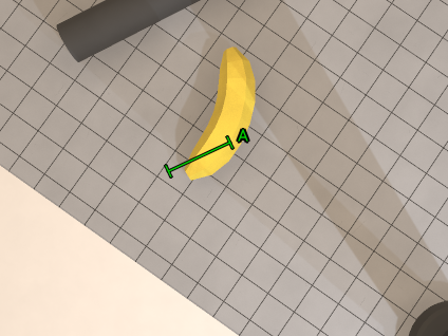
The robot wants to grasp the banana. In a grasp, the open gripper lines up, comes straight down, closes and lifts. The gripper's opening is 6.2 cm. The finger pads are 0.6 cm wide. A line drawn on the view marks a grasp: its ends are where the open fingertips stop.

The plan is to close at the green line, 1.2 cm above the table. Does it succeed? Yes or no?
No
